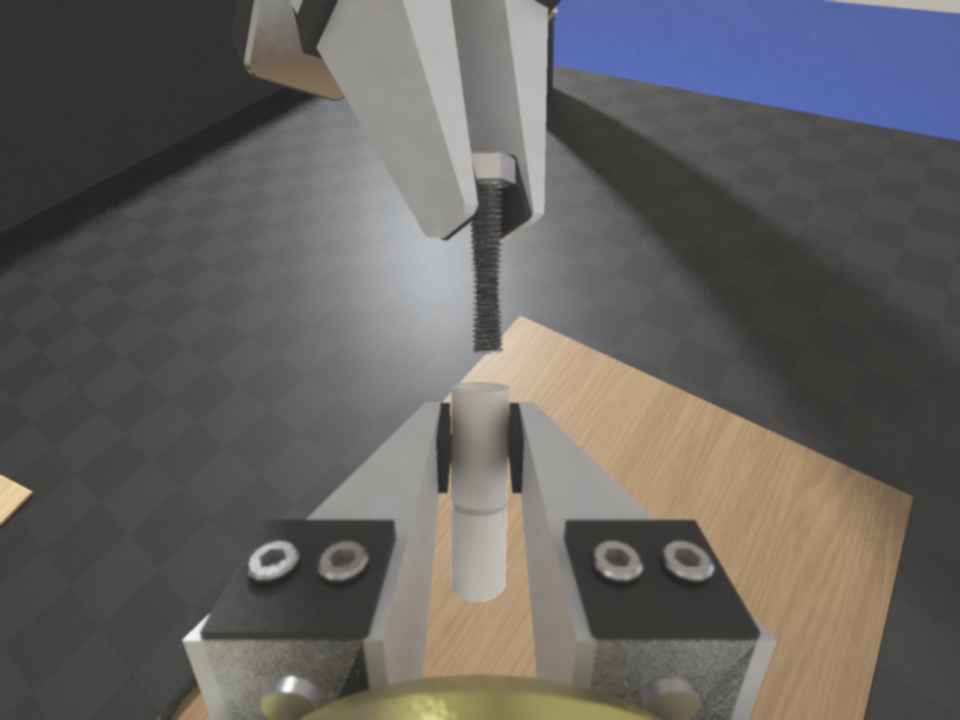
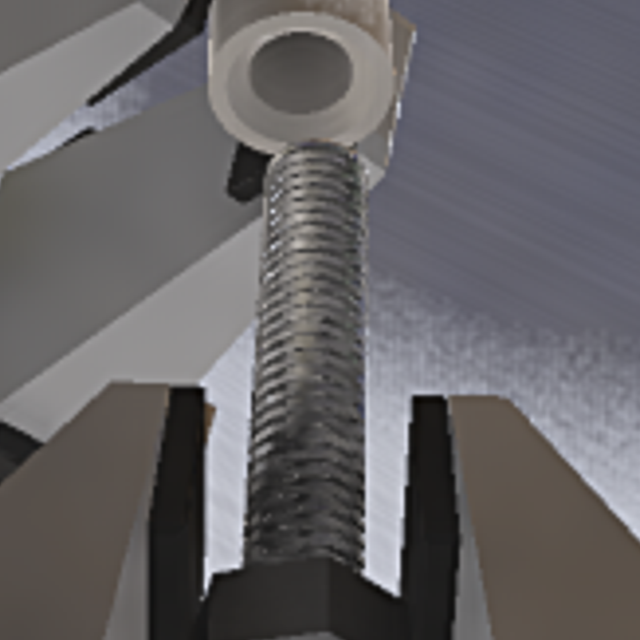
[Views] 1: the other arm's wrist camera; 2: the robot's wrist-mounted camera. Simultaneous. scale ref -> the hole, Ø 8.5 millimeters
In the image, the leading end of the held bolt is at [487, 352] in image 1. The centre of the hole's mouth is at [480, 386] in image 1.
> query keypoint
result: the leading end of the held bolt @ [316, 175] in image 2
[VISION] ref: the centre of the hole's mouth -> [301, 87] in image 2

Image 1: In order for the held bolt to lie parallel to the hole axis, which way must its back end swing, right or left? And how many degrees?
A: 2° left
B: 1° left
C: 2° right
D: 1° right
C

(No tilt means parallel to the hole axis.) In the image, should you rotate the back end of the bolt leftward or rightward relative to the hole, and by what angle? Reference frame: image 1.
Rightward, 2°

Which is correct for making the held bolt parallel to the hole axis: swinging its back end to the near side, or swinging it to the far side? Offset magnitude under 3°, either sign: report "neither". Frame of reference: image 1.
neither

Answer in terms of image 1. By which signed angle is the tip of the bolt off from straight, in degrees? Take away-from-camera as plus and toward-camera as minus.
+2°
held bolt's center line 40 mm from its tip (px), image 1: [485, 186]
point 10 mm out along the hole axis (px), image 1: [481, 347]
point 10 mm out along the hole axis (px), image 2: [303, 172]
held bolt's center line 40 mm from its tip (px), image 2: [300, 614]
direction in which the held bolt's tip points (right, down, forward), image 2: [0.03, -0.71, 0.71]
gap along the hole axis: 8.9 mm
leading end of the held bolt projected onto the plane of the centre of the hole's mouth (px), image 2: [314, 99]
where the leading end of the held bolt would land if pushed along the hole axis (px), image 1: [487, 387]
